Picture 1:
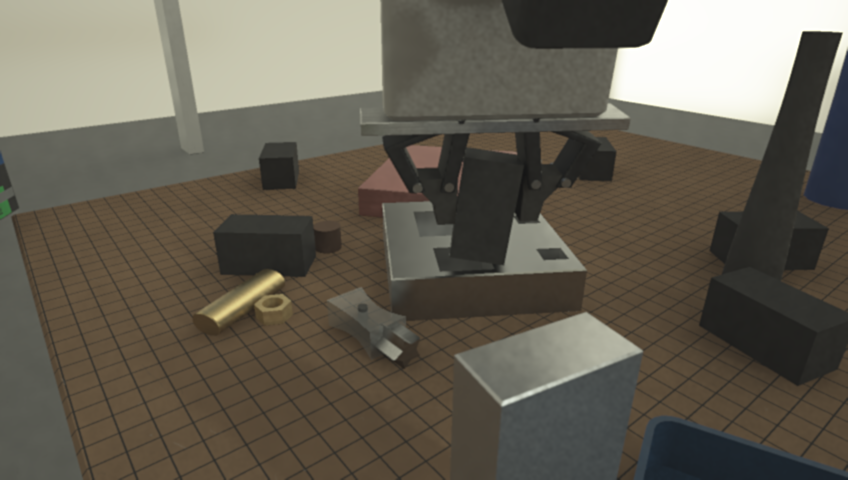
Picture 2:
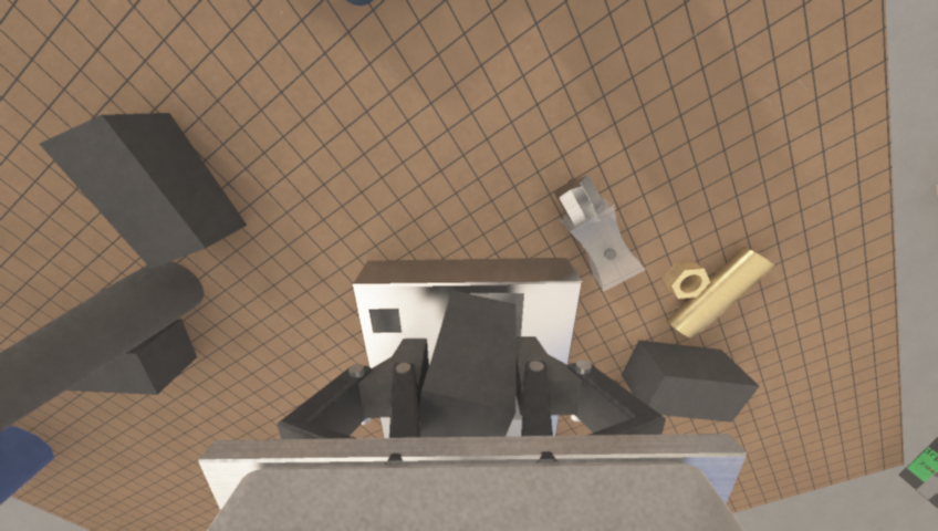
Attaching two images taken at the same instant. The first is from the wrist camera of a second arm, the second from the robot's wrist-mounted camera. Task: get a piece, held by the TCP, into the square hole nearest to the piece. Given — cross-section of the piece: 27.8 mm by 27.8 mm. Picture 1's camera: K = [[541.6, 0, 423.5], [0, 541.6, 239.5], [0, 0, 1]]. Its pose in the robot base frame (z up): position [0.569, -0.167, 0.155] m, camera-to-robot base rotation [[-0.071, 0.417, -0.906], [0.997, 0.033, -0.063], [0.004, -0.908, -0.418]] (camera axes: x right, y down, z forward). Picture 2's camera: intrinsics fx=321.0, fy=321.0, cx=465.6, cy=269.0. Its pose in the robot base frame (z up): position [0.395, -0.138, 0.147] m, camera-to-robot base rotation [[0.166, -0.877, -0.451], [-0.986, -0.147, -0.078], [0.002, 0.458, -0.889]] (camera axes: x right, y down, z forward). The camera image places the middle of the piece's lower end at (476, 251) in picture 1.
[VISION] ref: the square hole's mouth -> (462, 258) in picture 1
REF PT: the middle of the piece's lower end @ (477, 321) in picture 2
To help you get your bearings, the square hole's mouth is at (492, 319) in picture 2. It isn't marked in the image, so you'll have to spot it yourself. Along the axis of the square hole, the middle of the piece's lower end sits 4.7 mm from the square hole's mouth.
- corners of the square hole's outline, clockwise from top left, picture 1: (432, 247), (482, 245), (494, 269), (439, 271)
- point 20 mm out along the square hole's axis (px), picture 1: (463, 223)
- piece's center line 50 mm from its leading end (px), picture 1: (492, 158)
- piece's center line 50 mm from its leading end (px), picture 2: (461, 424)
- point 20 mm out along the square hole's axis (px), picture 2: (495, 348)
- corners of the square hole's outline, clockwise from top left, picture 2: (460, 293), (524, 292), (520, 343), (462, 343)
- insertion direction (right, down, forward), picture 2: [0.00, -0.46, 0.89]
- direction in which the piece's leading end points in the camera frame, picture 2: [0.13, -0.51, 0.85]
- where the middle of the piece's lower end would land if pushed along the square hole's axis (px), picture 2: (477, 315)
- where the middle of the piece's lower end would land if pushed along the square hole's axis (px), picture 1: (476, 259)

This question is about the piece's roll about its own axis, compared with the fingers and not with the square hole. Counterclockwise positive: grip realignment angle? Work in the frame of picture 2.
+11°

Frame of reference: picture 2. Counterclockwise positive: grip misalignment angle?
-11°

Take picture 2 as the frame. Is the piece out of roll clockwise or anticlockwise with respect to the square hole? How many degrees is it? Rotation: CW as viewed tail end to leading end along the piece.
clockwise, 11°

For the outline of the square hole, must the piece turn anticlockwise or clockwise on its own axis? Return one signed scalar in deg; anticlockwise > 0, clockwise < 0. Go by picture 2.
+11

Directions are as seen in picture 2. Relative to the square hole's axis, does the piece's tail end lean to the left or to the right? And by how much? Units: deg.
left, 8°

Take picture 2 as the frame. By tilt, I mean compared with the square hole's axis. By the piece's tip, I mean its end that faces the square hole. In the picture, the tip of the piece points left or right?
right

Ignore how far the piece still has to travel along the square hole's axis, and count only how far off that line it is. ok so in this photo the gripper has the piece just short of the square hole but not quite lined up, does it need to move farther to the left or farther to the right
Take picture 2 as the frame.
farther to the right

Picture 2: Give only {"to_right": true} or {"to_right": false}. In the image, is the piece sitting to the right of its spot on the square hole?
{"to_right": false}

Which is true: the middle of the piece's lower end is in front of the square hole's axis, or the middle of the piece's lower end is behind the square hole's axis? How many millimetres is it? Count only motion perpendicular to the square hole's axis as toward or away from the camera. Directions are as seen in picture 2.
in front, 3.0 mm

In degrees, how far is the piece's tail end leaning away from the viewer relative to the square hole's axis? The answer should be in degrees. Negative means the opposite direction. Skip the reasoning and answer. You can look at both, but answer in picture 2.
+3

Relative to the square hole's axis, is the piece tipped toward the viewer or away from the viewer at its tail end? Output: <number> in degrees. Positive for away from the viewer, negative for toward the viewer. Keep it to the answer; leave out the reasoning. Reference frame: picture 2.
+3
